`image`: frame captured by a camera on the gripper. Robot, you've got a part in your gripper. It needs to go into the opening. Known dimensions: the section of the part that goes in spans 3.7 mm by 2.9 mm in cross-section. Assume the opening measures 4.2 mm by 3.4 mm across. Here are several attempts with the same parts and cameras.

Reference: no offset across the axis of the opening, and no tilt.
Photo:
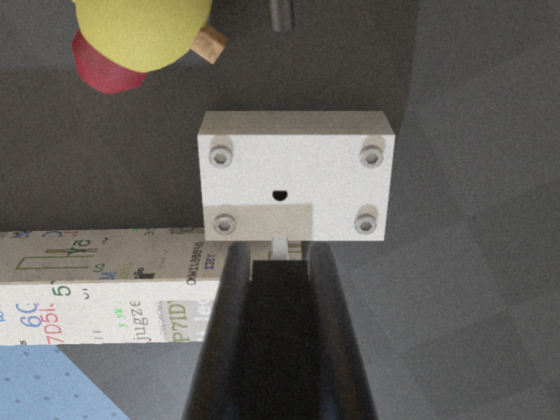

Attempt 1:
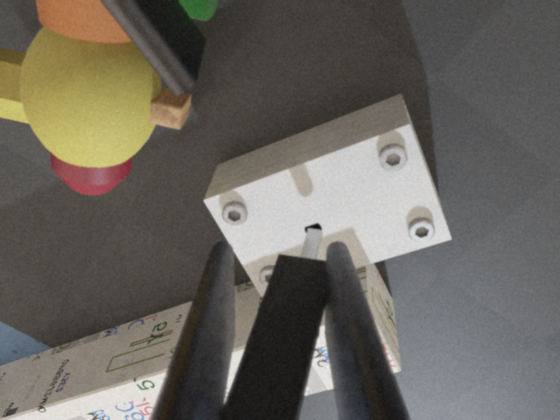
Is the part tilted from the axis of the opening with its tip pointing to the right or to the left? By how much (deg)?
8.1° right

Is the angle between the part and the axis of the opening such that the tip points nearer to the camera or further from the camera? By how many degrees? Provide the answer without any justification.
4.8° nearer

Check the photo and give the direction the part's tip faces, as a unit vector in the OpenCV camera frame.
[0.23, -0.58, 0.78]

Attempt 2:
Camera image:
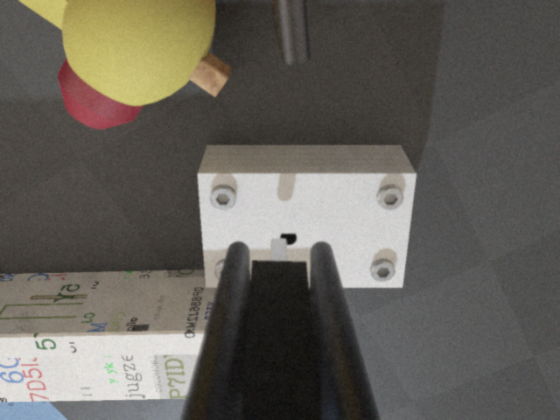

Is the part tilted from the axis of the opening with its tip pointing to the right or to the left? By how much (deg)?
0.5° left

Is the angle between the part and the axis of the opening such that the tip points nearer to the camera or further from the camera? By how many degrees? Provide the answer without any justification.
0.2° further

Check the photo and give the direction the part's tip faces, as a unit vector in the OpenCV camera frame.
[-0.01, -0.45, 0.89]

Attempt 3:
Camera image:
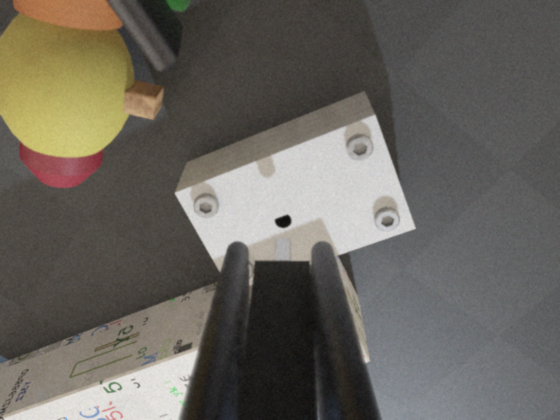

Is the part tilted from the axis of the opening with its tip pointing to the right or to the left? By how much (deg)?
0.6° right

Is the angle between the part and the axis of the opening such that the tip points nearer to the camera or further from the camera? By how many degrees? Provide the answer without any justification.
0.9° further

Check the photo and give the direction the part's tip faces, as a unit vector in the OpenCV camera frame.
[0.02, -0.46, 0.89]

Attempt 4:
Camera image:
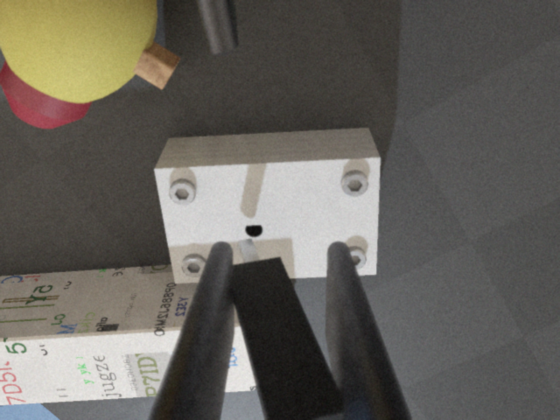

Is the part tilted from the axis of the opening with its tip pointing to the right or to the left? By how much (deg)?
12.9° left

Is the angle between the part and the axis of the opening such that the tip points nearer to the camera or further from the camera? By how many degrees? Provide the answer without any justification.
3.2° further

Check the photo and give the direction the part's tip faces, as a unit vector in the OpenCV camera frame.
[-0.23, -0.45, 0.87]

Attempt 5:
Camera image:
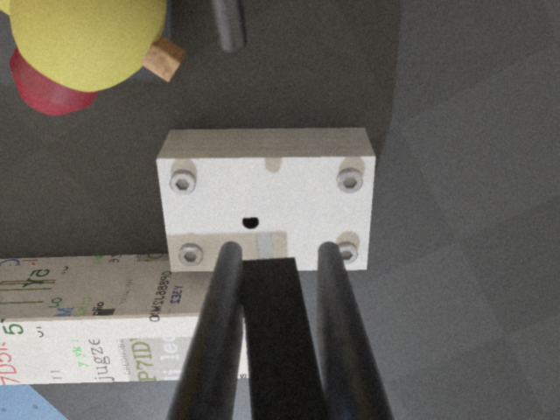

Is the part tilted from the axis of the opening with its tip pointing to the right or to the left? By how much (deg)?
6.3° left

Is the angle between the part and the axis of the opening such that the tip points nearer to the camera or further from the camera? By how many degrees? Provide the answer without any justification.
2.8° nearer

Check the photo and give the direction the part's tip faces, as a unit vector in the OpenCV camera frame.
[-0.11, -0.54, 0.84]
